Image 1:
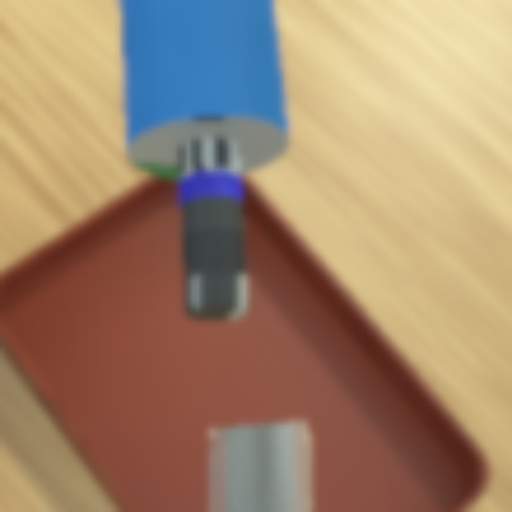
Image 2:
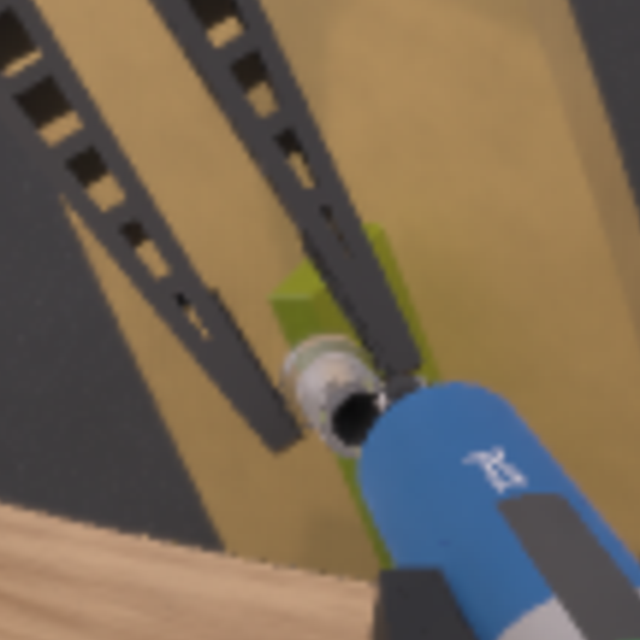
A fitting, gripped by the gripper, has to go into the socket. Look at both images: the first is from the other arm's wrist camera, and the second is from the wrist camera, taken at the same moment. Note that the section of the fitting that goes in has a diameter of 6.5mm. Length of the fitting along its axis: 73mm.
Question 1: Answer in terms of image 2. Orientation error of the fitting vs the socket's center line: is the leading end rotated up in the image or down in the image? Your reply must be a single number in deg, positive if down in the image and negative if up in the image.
-9.4
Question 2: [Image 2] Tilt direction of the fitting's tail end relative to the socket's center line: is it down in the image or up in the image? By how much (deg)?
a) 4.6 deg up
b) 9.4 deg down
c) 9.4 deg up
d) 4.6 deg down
b
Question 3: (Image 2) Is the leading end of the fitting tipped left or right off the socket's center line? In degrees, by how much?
left, 1.2 deg
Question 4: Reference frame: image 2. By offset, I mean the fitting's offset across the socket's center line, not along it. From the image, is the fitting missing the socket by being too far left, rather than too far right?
No
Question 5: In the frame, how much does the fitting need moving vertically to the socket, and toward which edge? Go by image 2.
4.5 mm, toward the bottom edge
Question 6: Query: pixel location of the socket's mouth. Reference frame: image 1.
(259, 425)
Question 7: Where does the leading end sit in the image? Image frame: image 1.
(216, 313)
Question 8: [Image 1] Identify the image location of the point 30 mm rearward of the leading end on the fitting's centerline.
(200, 45)
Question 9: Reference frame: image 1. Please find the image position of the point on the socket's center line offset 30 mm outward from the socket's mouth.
(240, 138)
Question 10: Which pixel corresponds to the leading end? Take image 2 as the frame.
(405, 400)
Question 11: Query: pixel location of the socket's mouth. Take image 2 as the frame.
(360, 419)
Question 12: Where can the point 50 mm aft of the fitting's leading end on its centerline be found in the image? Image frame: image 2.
(539, 613)
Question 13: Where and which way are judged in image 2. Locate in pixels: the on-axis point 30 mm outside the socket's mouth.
(414, 482)
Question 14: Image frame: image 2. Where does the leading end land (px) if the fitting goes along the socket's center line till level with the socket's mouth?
(385, 381)
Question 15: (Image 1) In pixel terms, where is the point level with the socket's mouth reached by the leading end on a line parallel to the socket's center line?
(221, 428)
